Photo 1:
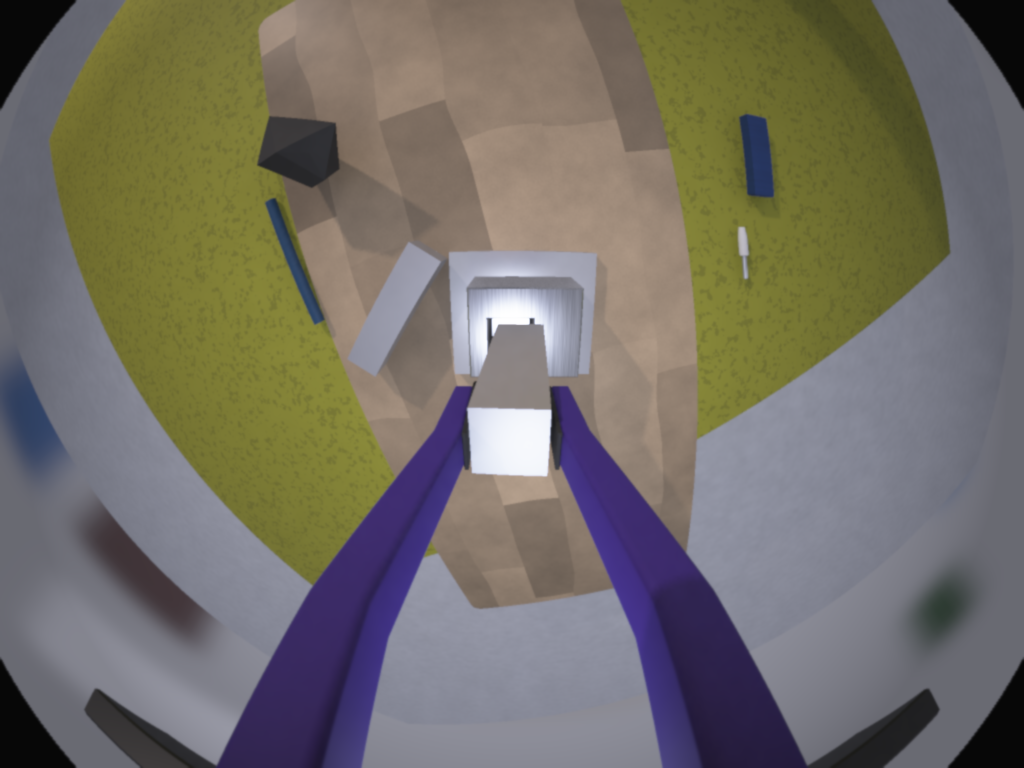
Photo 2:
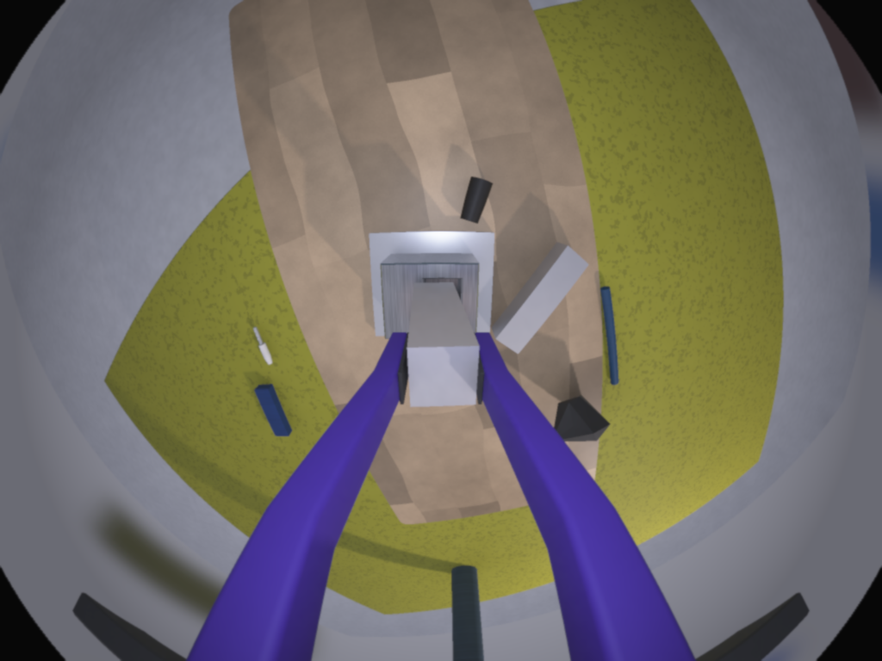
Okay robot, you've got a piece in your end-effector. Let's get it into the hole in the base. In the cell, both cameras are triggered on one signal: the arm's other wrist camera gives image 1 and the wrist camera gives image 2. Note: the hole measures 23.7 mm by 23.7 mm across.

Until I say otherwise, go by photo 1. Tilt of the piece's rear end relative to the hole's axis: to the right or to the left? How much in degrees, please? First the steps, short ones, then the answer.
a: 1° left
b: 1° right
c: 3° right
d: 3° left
Leading end at (520, 345)
50 mm back along its center line: (515, 386)
If it were straight, that would be at (523, 386)
The difference has a component of 7.5 px to the left
At about 2.58 px/mm, that's 7.5 / 2.58 = 2.9 mm
Its rear end leans asin(2.9 / 50) = 3° that way, so its leading end points to the right
Final answer: d
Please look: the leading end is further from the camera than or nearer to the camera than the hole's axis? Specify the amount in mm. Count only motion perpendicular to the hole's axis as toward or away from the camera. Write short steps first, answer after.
Photo 1: leading end at (520, 345), hole at (510, 340)
Photo 2: leading end at (433, 301), hole at (442, 297)
Let g be the gap along the axis, d the offset away from photo 1's camera, and s the offset to the right in photo 1
s ≈ 5.2 mm
In photo 1 it looks 2.6 mm out along the axis: 0.3 g + 0.95 d - 0.04 s = 2.6
In photo 2 it looks 2.1 mm out along the axis: 0.28 g - 0.96 d + 0.02 s = 2.1
Solving: g = 8.3 mm, d = 0.3 mm
Final answer: further, 0.3 mm
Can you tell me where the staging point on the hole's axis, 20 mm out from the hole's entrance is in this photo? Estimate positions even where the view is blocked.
(510, 352)
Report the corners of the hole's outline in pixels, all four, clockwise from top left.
(488, 319), (532, 319), (532, 360), (489, 360)
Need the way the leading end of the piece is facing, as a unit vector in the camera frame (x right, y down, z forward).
[0.06, -0.42, 0.91]
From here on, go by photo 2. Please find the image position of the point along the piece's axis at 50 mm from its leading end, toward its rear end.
(437, 333)
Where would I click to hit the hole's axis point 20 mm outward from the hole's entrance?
(442, 307)
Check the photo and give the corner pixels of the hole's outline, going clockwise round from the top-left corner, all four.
(423, 279), (461, 279), (460, 315), (423, 315)
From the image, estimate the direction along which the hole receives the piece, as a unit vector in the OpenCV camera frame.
[0.00, -0.38, 0.93]
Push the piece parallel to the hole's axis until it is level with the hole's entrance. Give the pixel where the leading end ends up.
(433, 297)
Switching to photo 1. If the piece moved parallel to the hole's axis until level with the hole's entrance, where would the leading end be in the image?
(520, 340)
